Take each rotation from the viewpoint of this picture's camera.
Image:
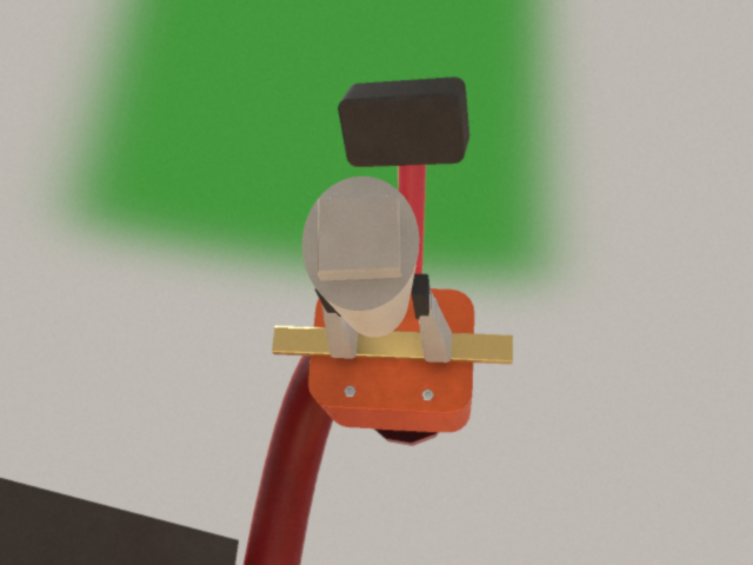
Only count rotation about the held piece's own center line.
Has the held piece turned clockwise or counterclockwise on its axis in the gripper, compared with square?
Counterclockwise
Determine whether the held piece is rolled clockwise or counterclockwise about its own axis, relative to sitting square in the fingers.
Counterclockwise
